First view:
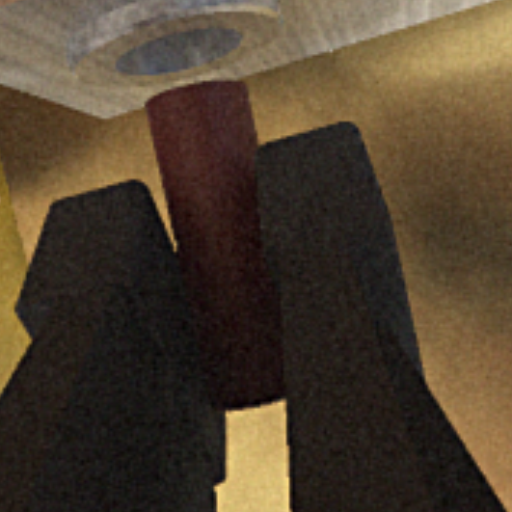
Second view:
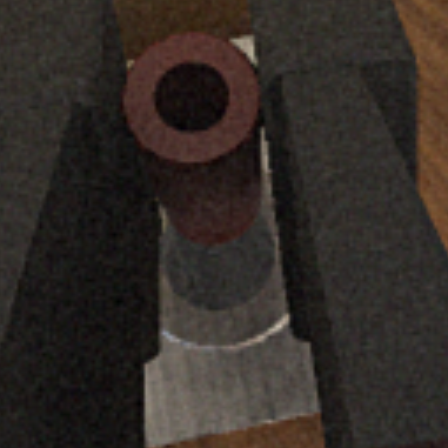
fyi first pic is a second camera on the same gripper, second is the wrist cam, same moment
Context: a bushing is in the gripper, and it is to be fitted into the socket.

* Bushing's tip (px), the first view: [195, 95]
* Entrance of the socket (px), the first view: [179, 53]
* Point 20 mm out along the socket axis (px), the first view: [234, 264]
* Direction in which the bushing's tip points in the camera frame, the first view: [-0.21, -0.98, 0.00]
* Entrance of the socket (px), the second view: [217, 251]
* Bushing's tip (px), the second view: [212, 195]
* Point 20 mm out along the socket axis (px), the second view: [197, 207]
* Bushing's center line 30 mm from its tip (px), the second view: [192, 99]
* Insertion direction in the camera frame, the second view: [0.05, 0.34, 0.94]
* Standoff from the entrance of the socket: 3.0 mm
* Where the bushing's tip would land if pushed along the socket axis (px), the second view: [214, 202]
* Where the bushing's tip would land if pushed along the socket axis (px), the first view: [188, 66]

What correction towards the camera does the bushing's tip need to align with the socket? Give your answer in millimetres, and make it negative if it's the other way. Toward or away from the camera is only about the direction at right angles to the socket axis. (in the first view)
5.2

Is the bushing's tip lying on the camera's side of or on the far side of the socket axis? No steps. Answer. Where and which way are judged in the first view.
Far side

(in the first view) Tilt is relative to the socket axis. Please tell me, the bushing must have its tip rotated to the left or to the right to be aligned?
To the left.

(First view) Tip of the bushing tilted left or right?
Right

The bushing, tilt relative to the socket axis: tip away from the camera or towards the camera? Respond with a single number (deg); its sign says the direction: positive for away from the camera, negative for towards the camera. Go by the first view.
0

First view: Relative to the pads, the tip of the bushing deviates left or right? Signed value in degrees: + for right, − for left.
2

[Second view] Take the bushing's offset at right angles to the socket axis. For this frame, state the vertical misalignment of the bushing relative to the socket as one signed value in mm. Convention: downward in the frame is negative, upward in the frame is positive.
+5.2 mm

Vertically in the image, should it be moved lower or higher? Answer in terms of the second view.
Lower
